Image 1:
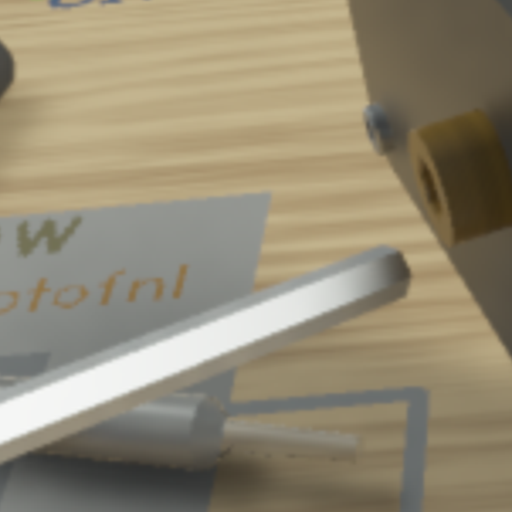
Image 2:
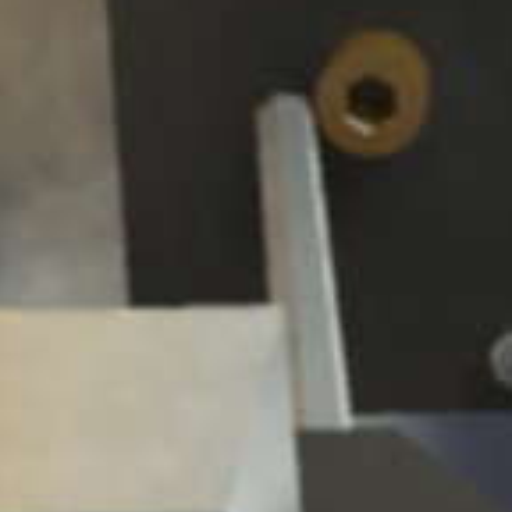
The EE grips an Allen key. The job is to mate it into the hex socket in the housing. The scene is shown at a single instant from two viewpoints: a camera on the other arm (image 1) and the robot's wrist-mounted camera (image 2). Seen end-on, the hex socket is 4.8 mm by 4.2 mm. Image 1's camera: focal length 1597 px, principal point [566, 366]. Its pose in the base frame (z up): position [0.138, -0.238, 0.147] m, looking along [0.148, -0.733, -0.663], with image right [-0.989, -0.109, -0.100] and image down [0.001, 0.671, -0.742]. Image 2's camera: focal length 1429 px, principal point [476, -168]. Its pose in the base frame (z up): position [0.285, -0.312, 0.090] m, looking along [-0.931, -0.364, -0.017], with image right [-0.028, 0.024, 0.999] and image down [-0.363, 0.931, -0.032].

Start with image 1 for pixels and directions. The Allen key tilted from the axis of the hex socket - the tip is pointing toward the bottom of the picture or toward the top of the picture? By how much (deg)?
2° up

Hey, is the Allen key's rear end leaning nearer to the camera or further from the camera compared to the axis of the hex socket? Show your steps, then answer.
If it were straight, the Allen key would be seen about 81° from end-on
It's seen about 60° from end-on
Its rear end leans 81 - 60 = 21° nearer to the camera, so its tip points further from the camera
=> Nearer

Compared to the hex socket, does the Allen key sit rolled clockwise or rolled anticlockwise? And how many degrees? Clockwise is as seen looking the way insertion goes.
14° anticlockwise

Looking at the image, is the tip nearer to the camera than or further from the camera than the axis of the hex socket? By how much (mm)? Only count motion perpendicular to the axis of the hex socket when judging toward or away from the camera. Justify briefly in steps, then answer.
Image 1: tip at [397, 269], hex socket at [430, 188]
Image 2: tip at [284, 113], hex socket at [370, 102]
Let g be the gap along the axis, d the offset away from image 1's camera, and s the offset downward in image 1
s ≈ 5.0 mm
In image 1 it looks 4.4 mm out along the axis: 0.98 g + 0.19 d = 4.4
In image 2 it looks -6.5 mm across the axis (right is positive): -0.8 d - 0.6 s = -6.5
Solving: g = 3.6 mm, d = 4.4 mm
=> 4.4 mm further

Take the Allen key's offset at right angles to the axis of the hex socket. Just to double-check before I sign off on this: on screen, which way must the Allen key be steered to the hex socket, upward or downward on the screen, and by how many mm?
Upward, 5.0 mm

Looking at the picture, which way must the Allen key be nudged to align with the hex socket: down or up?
Up

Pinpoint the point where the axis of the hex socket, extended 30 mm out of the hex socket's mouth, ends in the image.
[36, 316]

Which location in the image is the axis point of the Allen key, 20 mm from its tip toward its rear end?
[169, 359]

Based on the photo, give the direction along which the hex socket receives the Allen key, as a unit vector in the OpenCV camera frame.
[0.92, -0.33, 0.23]

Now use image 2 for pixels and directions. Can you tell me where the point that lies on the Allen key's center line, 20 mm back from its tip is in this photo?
[301, 289]

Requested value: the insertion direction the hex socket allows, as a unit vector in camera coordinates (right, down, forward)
[0.01, -0.14, 0.99]

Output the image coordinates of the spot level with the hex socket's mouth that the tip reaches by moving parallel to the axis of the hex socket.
[290, 99]

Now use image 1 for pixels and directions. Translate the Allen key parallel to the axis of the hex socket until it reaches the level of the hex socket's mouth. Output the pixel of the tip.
[441, 254]

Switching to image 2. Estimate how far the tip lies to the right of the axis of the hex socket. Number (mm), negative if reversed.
-6.4

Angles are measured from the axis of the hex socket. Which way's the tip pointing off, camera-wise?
Toward the camera.

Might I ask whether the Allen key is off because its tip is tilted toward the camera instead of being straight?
Yes
